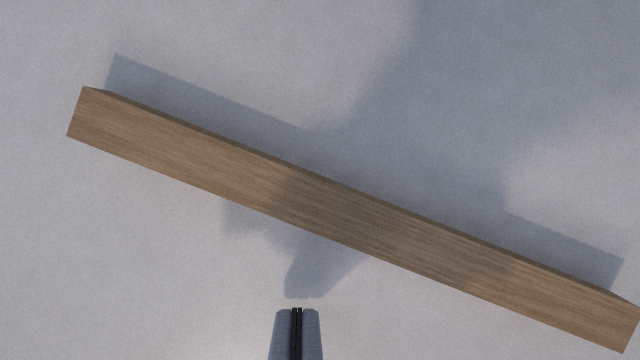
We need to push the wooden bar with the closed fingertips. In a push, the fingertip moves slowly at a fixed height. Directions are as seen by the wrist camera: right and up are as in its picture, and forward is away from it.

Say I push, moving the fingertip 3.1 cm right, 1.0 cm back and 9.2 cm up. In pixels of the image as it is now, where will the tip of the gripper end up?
(385, 57)

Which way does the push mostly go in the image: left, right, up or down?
up

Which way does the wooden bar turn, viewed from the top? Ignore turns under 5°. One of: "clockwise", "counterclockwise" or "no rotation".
clockwise
